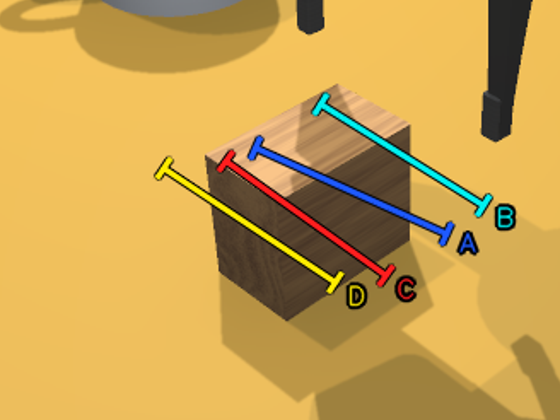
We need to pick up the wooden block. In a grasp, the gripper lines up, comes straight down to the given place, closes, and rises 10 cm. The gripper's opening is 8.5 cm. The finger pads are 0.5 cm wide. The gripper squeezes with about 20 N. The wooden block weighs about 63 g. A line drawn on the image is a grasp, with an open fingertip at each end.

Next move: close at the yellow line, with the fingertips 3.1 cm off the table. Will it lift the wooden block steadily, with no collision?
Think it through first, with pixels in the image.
Open fingertips: (163, 168) and (335, 282)
Way in: clear.
The fingers overlap it by 1.9 cm from their tips.
Width at the pads: 3.5 cm
Once gripped, the pads press on it head-on.
Weight: about 63 g
Center of mass: (312, 199), 2.9 cm horizontally from the middle of where it's gripped
The pads can hold that.
Answer: Yes.
